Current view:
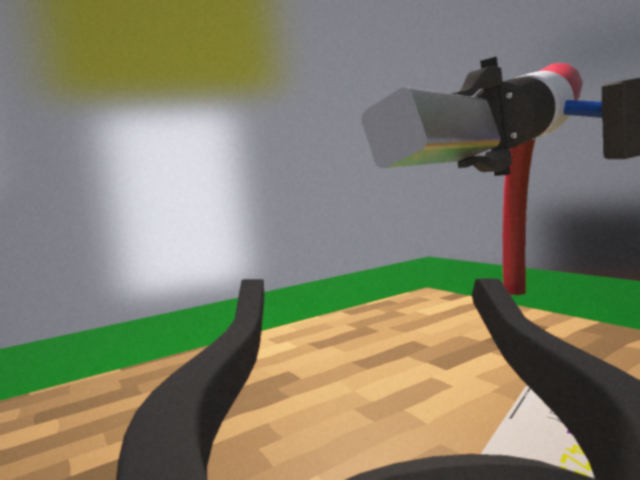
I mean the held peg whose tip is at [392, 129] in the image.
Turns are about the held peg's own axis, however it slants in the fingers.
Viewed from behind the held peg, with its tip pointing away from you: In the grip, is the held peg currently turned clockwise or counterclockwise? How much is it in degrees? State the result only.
16° clockwise
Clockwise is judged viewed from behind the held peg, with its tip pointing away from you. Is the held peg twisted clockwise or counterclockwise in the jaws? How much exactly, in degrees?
16° clockwise
